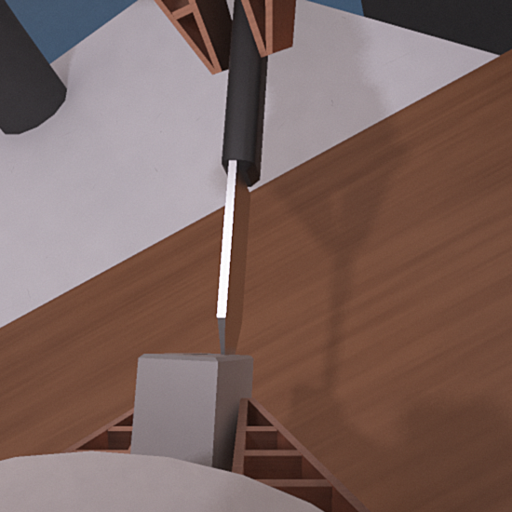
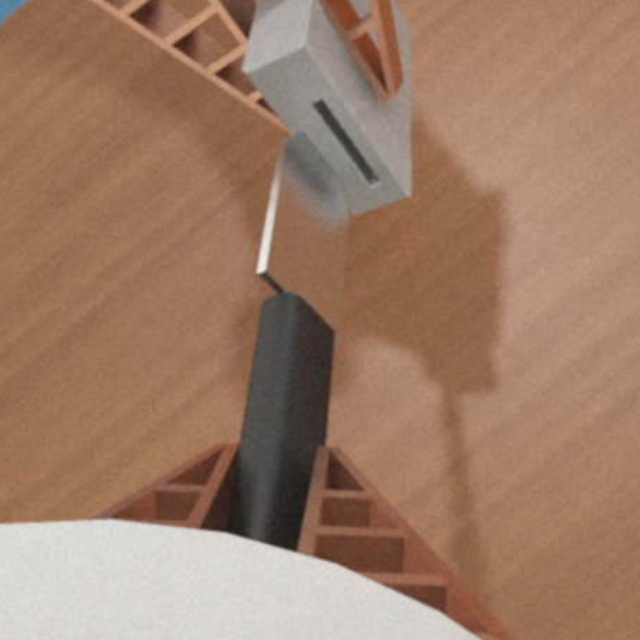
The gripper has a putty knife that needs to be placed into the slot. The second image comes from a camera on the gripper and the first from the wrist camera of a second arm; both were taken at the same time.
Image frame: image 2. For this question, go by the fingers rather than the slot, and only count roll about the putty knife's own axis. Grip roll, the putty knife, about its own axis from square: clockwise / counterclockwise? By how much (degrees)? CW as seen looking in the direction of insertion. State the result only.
counterclockwise, 30 deg

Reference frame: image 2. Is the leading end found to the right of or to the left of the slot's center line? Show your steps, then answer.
Leading end at [319, 154], slot at [347, 146]
Gap along the axis ≈ 0.2 mm
Pushed straight in, it lands at [319, 153]
Its miss has a component of 27.5 px left
Scale that way ≈ 4.54 px/mm
Offset = 27.5 / 4.54 = 6.1 mm
Answer: left

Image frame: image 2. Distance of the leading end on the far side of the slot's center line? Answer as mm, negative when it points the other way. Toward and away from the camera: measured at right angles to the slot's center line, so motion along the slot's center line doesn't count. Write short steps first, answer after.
Image 2: leading end at [319, 154], slot at [347, 146]
Image 1: leading end at [228, 354], slot at [201, 354]
Let g be the gap along the axis, d the offset away from image 2's camera, and s the offset to the right in image 2
s ≈ -6.0 mm
In image 2 it looks 2.3 mm out along the axis: 0.65 g + 0.76 d + 0.02 s = 2.3
In image 1 it looks 0.2 mm out along the axis: 1.0 g + 0.01 d + 0.01 s = 0.2
Solving: g = 0.2 mm, d = 3.0 mm
Answer: 3.0

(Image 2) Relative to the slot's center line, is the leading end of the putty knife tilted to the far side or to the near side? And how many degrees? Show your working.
Leading end at [319, 154]
50 mm back along its center line: [296, 342]
If it were straight, that would be at [298, 340]
The difference has a component of 2.2 px to the far side
At about 3.21 px/mm, that's 2.2 / 3.21 = 0.7 mm
Its tail end leans asin(0.7 / 50) = 1° that way, so its leading end points to the near side
Answer: near side, 1 deg

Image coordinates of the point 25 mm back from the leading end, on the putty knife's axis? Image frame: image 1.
[235, 250]

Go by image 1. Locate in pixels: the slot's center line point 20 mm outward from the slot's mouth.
[206, 271]

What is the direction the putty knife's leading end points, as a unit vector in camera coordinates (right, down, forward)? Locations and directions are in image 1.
[-0.06, 0.98, -0.16]

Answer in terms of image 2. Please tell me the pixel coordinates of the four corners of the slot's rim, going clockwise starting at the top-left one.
[311, 105], [322, 100], [380, 183], [370, 186]

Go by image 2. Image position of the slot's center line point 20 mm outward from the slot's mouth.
[342, 211]

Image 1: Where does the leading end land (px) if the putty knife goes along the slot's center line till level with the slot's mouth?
[228, 355]
